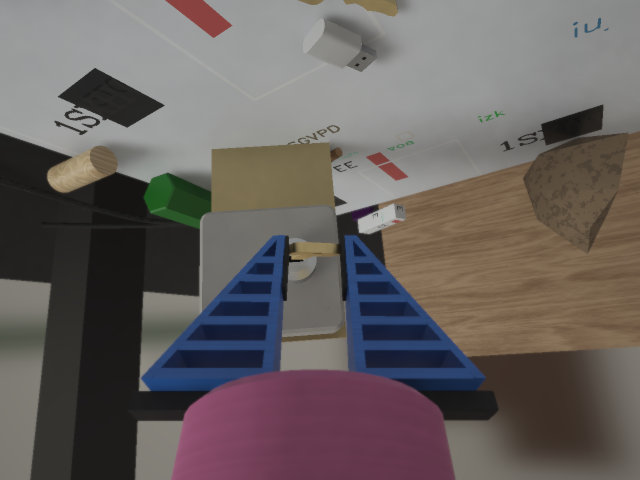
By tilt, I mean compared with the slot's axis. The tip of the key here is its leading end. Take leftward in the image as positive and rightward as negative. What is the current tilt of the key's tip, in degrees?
14°
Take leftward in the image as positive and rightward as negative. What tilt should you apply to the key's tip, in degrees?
-14°
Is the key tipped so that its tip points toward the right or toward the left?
Its tip points toward the left.
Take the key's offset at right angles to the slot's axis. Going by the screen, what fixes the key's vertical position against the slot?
Bring it higher
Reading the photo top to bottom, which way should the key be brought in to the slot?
Toward the top
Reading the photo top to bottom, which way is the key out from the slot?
Toward the bottom
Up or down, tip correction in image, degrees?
Down 9°
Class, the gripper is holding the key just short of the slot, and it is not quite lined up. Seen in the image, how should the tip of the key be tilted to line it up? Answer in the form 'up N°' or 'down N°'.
down 9°
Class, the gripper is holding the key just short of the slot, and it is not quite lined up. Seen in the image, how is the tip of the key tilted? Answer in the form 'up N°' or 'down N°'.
up 9°
